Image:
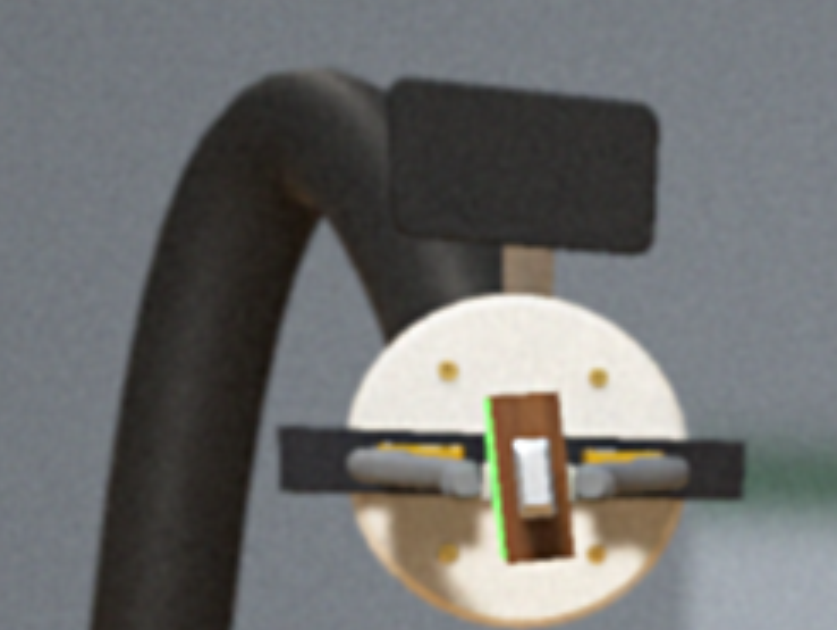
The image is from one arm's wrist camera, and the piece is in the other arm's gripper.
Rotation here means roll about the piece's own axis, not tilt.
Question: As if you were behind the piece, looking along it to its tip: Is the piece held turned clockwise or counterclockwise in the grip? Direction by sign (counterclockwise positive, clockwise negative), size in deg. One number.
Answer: -6
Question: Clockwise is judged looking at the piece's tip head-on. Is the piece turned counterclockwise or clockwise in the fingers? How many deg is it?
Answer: 6° counterclockwise
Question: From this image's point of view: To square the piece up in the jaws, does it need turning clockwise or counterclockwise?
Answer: Clockwise
